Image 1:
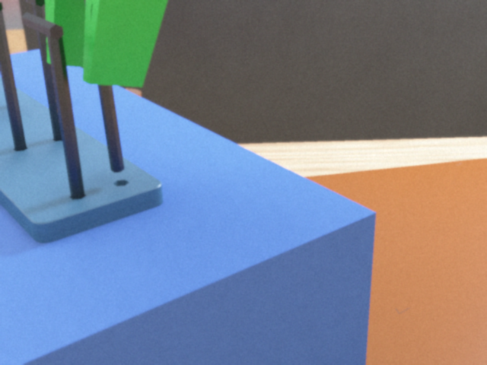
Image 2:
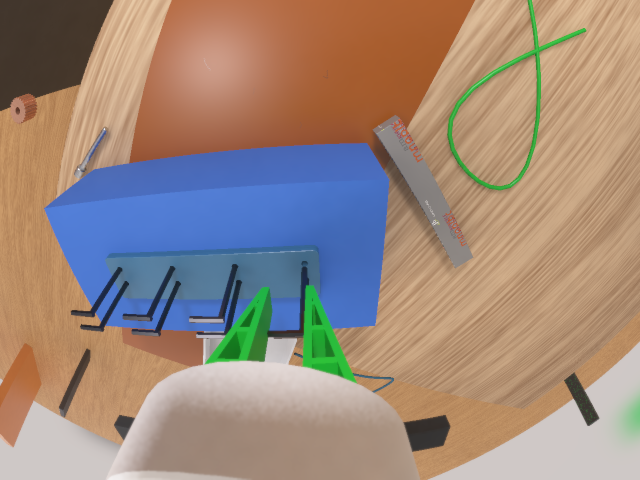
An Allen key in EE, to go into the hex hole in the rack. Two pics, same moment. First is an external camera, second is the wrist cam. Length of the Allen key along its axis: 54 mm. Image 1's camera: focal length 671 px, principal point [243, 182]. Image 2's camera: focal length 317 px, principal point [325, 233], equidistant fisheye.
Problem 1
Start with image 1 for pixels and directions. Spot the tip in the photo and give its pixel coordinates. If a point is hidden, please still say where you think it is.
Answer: [117, 170]
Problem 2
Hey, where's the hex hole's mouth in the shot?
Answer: [121, 182]
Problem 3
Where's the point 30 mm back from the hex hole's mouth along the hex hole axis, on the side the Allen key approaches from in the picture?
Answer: [109, 84]
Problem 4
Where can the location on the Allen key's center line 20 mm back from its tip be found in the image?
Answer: [108, 105]
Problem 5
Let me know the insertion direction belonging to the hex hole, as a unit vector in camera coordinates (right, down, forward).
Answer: [0.02, 0.90, 0.43]
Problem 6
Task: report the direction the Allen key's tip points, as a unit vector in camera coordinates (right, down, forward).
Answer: [0.06, 0.90, 0.43]
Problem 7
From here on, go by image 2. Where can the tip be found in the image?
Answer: [304, 268]
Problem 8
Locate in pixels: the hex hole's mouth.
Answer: [304, 263]
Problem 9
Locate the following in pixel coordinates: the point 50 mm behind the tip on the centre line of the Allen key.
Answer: [303, 330]
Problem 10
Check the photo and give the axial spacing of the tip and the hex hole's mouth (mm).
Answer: 4.2 mm
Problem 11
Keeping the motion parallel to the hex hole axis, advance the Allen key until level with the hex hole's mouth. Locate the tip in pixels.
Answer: [304, 264]
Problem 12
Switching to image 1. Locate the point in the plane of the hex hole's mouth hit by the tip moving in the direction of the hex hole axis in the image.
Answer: [119, 183]
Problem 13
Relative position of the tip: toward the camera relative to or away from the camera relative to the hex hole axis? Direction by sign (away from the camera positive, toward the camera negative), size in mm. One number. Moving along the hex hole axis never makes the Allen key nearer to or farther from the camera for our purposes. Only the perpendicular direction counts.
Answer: -0.1
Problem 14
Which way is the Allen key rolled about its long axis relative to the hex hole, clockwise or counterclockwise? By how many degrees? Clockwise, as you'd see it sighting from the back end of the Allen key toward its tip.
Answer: Hard to tell from this view: probably between 14 degrees clockwise and 20 degrees counterclockwise. I'd look again from closer, or from another side.
